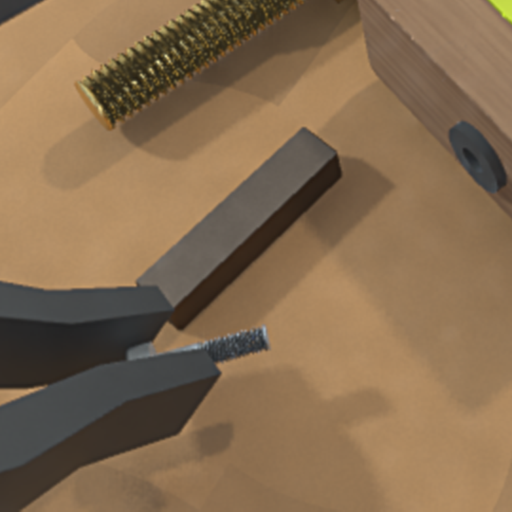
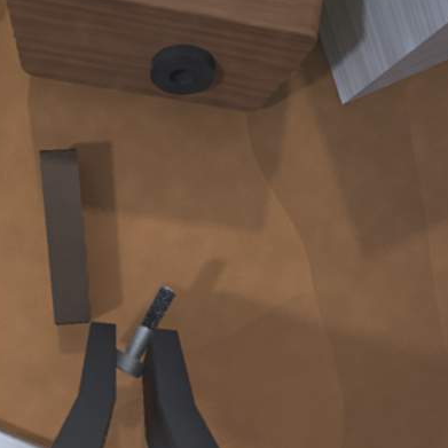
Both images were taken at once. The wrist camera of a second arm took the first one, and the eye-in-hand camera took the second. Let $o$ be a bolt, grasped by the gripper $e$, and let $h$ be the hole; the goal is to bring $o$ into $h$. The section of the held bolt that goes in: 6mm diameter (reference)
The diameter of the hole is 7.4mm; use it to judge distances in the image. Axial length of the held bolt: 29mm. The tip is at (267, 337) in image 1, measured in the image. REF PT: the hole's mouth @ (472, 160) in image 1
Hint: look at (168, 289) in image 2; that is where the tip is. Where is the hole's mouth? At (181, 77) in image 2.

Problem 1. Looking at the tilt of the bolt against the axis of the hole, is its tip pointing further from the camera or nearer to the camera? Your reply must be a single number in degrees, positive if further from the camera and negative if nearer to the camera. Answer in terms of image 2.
+5

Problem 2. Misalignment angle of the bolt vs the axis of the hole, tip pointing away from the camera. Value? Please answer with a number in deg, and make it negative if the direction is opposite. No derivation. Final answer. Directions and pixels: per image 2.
+5

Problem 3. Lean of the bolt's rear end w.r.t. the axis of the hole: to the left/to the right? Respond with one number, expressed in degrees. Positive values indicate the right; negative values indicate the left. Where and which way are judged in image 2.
-23

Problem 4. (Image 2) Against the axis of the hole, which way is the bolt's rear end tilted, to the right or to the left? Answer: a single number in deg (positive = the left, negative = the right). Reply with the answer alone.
+23

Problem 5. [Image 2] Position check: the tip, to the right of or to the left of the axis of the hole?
right

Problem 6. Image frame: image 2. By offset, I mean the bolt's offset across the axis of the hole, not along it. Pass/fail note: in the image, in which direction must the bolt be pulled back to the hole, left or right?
Left

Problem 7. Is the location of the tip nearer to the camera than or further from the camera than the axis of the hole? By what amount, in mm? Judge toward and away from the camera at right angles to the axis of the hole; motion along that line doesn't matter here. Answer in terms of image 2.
4.0 mm further

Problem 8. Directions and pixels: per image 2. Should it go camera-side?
Yes.

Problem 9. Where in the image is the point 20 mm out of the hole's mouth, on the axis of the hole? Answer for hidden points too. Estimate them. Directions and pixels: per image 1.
(404, 209)

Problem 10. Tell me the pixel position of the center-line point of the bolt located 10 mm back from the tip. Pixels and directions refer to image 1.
(222, 349)

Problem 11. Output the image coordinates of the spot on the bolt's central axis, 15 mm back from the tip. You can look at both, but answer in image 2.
(145, 331)

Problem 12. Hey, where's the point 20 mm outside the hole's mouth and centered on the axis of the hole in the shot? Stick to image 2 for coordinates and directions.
(173, 148)

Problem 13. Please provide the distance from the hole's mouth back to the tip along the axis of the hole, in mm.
61.1

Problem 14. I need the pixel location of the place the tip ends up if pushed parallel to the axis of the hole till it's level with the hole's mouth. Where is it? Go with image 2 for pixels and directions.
(193, 85)

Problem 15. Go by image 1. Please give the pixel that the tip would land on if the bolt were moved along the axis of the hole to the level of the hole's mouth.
(484, 179)
